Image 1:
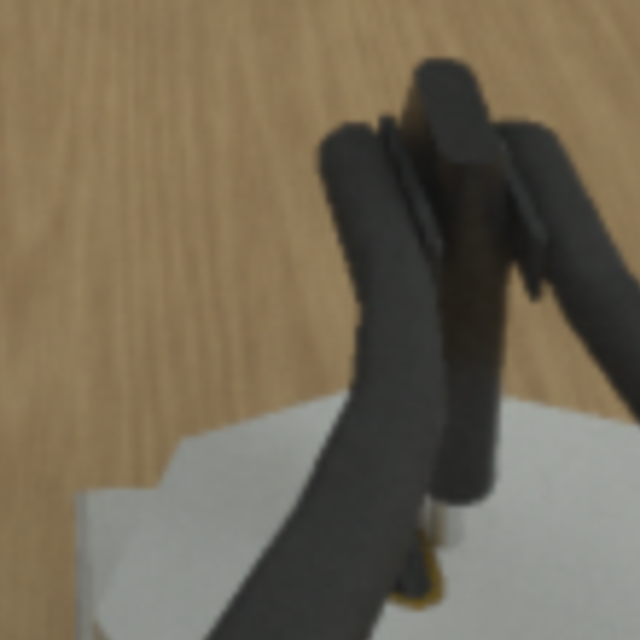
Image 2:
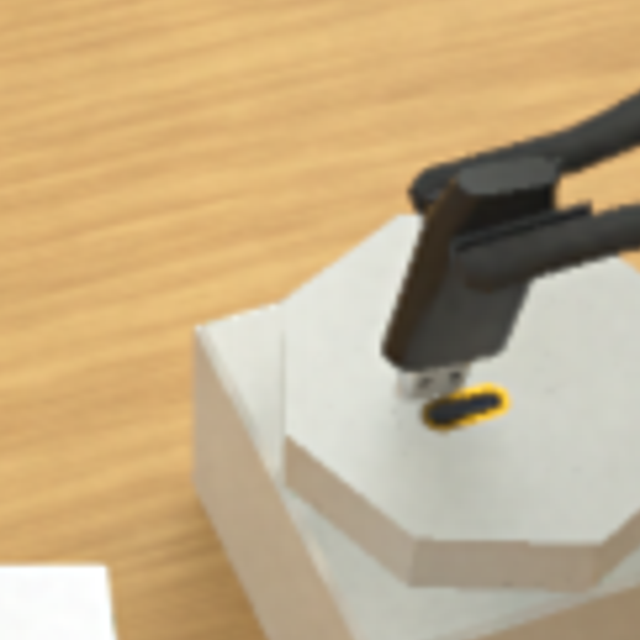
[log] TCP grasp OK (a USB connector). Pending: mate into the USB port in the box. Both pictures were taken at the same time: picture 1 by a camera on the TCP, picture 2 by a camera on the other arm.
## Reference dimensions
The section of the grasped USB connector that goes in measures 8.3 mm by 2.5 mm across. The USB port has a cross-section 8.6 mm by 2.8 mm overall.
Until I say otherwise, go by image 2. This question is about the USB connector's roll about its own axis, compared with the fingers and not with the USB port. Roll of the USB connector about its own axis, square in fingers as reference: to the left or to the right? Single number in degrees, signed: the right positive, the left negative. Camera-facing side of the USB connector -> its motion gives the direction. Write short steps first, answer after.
Across its bottom, its midline runs from [393, 397] to [460, 383]
Square in the fingers, that would run from [393, 397] to [460, 383]
So it's rolled about 0°
Answer: 0
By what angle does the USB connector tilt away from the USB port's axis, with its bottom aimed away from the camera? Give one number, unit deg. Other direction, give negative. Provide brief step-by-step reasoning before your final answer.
If it were straight, the USB connector would be seen about 39° from end-on
It's seen about 43° from end-on
Its back end leans 43 - 39 = 4° further from the camera, so its bottom points nearer to the camera
Answer: -4
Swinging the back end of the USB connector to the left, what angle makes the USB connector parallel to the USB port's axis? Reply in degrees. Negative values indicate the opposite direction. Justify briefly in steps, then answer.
Bottom at [427, 390]
30 mm back along its center line: [499, 197]
If it were straight, that would be at [454, 203]
The difference has a component of 43.4 px to the right
At about 10.25 px/mm, that's 43.4 / 10.25 = 4.2 mm
Its back end leans asin(4.2 / 30) = 8° that way, so its bottom points to the left
Answer: 8
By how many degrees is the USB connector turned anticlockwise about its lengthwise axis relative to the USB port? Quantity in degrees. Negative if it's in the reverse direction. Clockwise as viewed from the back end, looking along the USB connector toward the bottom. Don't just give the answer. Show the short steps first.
Across its bottom, its midline runs from [393, 397] to [460, 383]
Matched to the USB port, that would run from [393, 397] to [460, 383]
So it's rolled about 0°
Answer: 0
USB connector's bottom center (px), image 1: [433, 503]
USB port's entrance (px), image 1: [402, 554]
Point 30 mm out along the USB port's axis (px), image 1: [412, 151]
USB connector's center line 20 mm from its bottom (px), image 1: [447, 273]
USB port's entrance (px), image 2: [465, 408]
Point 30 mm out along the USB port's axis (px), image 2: [496, 223]
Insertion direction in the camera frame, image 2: [0.03, 0.65, 0.76]
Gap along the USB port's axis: 1.3 mm
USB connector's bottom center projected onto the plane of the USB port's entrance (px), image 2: [426, 397]
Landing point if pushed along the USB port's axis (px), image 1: [433, 519]
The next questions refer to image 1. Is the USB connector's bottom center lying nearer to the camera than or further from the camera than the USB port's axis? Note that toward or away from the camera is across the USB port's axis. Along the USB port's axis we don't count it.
Further
